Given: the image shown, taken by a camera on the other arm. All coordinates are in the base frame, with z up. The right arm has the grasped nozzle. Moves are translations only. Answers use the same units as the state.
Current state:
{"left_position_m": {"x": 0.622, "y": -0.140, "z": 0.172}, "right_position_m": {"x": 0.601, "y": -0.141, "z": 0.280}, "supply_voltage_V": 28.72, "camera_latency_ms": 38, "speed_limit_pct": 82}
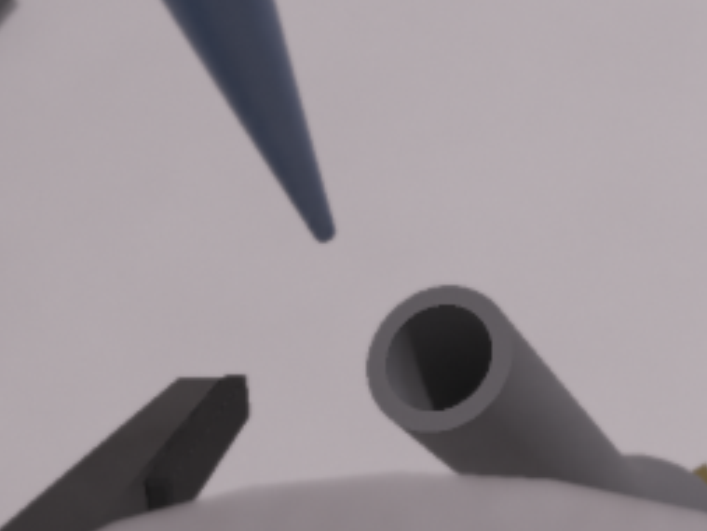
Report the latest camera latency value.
38 ms
